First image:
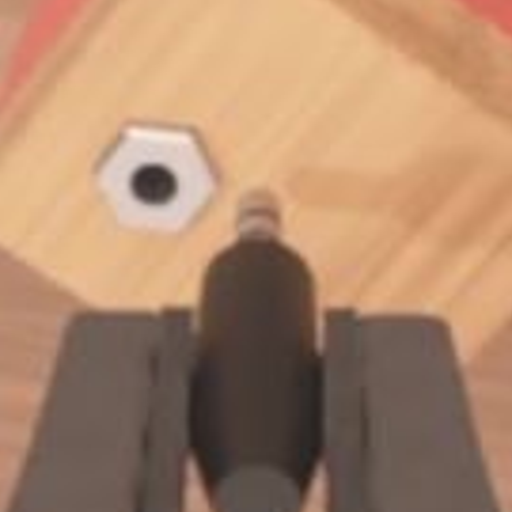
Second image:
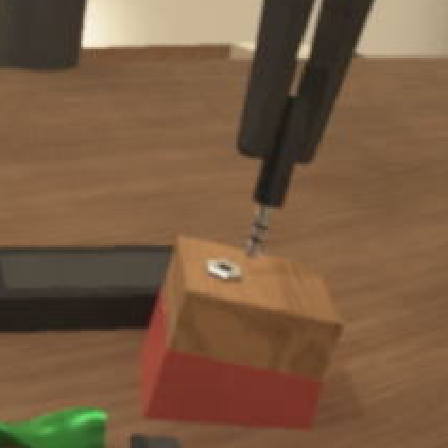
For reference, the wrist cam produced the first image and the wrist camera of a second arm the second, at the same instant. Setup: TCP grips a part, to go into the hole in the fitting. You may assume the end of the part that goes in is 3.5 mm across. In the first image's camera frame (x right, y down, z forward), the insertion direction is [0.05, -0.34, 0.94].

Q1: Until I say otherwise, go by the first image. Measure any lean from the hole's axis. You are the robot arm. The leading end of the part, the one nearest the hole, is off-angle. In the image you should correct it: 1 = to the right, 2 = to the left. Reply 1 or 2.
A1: 1
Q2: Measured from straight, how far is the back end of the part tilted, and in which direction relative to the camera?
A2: 7°, toward the camera
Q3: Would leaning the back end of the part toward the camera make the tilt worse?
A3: Yes
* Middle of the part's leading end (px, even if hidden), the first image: (258, 206)
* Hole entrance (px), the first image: (153, 184)
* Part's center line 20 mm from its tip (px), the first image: (257, 333)
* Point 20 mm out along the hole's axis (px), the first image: (115, 335)
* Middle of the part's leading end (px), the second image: (251, 257)
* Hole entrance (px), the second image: (225, 267)
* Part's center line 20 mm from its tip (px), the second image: (273, 179)
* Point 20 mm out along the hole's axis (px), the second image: (249, 191)
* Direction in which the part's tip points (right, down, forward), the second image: [-0.23, 0.94, 0.25]
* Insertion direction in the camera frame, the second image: [-0.22, 0.90, 0.38]
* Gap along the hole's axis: 2 mm
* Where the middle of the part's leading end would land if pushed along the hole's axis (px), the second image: (248, 265)
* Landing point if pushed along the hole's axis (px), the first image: (260, 190)
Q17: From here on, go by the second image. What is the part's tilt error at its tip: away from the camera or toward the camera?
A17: The tip is off by 8° toward the camera.
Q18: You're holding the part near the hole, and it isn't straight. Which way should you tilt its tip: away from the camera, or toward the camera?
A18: away
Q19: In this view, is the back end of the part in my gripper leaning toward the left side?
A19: Yes
